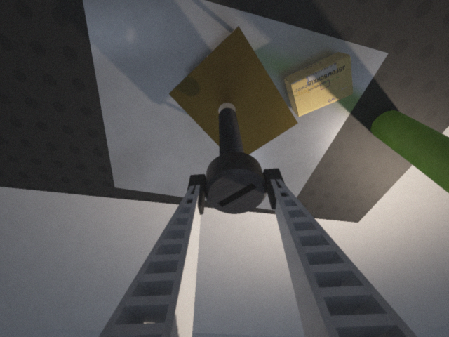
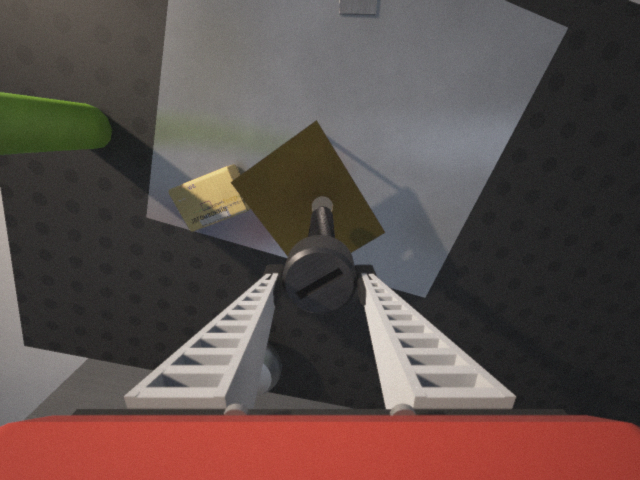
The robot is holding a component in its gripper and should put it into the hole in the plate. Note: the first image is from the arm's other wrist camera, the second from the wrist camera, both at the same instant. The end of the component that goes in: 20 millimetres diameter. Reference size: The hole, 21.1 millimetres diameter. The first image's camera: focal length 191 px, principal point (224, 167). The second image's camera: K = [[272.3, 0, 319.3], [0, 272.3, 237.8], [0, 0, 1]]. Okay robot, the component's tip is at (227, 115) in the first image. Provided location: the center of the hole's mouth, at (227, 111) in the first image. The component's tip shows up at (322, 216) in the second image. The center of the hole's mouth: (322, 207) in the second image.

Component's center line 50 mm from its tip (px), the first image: (229, 137)
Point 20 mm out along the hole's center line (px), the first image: (227, 117)
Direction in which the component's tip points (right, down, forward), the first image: [-0.03, -0.60, 0.80]
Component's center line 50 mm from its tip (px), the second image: (321, 234)
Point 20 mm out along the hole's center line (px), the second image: (322, 212)
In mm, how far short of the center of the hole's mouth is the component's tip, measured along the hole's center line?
Unclear from this far: about 4 to 32 mm. A closer look would help.
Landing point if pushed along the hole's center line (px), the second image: (322, 210)
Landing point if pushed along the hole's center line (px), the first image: (227, 108)
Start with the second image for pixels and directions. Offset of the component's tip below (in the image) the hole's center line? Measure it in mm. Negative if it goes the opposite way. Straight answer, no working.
3
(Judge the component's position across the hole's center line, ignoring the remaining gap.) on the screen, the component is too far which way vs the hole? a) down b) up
a
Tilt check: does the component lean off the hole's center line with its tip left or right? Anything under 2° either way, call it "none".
none
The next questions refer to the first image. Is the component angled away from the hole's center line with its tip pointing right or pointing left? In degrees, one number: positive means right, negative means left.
-1
